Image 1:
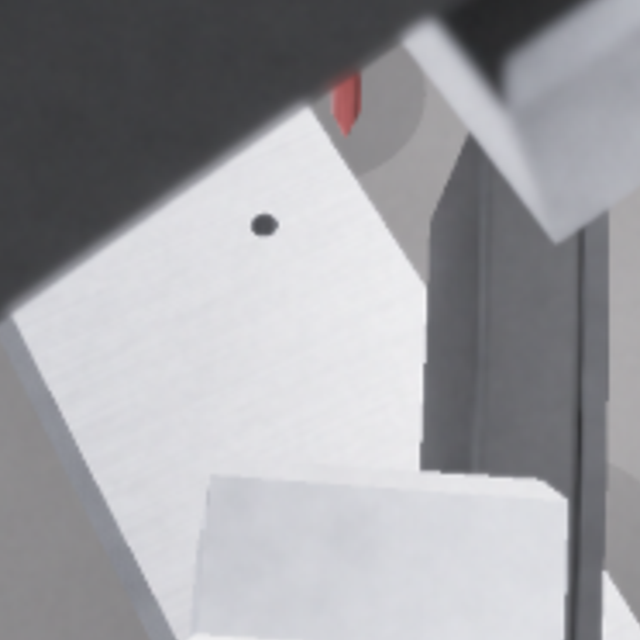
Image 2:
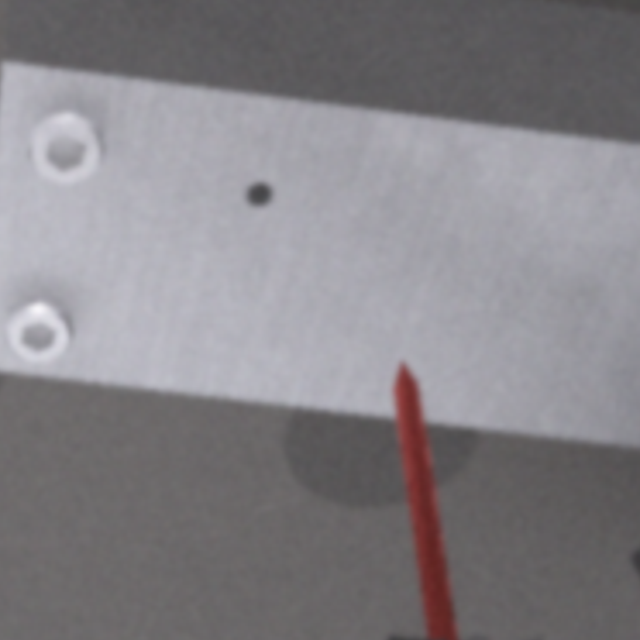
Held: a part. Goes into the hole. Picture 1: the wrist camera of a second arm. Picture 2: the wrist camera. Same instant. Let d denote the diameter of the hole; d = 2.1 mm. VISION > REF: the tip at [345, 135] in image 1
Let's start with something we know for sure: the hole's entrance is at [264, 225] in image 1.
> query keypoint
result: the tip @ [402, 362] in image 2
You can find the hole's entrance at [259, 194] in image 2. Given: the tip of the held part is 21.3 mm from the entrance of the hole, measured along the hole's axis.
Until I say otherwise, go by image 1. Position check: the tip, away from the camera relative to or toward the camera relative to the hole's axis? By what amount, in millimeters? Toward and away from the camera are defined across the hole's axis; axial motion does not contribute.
toward, 6.9 mm
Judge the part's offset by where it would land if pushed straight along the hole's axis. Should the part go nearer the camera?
No
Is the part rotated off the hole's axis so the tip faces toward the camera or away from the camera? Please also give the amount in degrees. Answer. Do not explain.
0.0°
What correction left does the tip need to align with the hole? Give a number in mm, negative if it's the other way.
5.8
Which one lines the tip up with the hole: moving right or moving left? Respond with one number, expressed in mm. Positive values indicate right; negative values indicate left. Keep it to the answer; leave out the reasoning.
-5.8
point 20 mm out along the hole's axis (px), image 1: [256, 63]
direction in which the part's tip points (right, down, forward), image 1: [0.04, 0.51, 0.86]
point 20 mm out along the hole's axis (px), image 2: [271, 358]
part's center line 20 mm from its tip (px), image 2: [432, 569]
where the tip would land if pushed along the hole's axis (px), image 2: [376, 185]
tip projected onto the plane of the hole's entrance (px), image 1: [342, 303]
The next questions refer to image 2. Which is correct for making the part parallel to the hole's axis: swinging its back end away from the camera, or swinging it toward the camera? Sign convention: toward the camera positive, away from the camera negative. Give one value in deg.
0.0
